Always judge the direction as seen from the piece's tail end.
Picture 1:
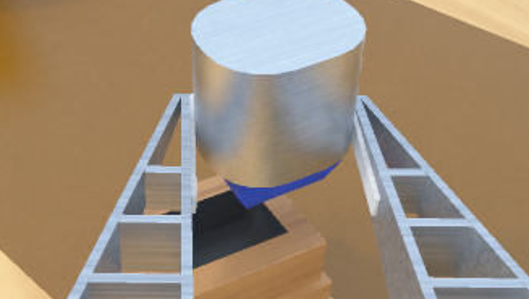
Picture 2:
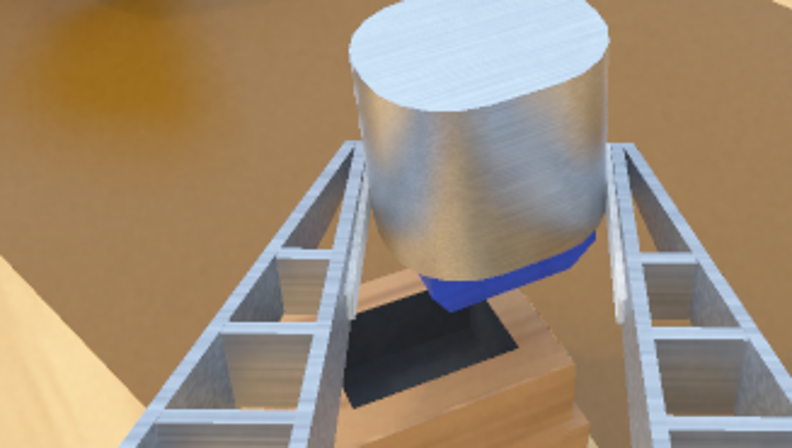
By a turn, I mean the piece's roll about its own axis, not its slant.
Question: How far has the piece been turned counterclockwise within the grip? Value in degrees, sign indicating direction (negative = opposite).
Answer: +26
